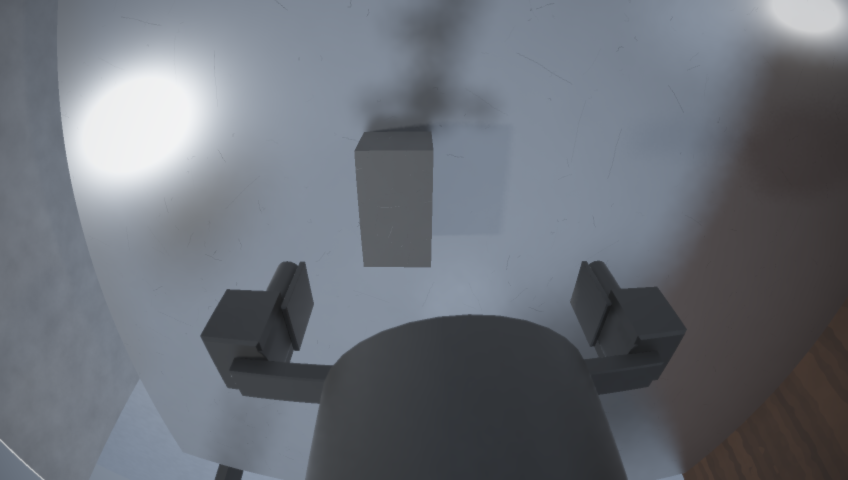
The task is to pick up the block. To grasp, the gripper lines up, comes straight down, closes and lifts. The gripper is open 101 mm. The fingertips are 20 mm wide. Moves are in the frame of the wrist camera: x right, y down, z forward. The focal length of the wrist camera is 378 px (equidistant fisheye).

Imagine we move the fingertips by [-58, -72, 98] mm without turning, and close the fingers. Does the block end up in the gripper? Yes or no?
No

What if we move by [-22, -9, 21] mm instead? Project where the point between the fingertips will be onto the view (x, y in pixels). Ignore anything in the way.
[391, 258]

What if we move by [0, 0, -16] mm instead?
[448, 290]

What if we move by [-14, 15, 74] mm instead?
[413, 295]

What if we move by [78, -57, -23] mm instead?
[660, 126]
